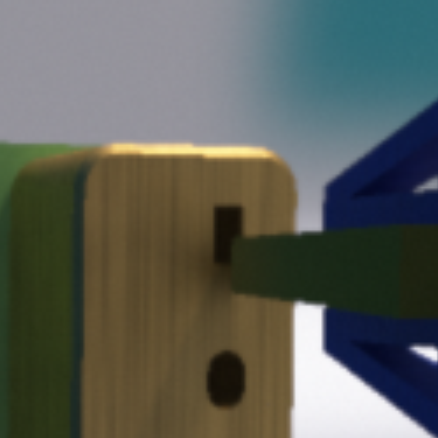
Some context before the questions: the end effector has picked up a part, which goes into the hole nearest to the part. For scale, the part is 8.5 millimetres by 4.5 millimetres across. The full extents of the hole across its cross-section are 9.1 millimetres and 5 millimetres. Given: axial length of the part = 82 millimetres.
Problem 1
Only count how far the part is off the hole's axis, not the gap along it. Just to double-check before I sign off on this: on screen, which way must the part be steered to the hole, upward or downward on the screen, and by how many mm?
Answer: Upward, 4.6 mm
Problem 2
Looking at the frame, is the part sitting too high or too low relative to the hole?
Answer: Too low
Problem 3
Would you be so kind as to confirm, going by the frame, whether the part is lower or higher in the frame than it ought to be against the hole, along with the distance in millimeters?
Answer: Lower, 4.6 mm
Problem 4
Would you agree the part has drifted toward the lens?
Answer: No
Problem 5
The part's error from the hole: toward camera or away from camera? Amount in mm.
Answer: Away from camera, 2.7 mm.
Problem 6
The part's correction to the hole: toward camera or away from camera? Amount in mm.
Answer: Toward camera, 2.7 mm.
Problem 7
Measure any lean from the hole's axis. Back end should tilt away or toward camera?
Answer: away
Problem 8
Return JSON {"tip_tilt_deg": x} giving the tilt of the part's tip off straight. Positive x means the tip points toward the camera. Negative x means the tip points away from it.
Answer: {"tip_tilt_deg": -17}
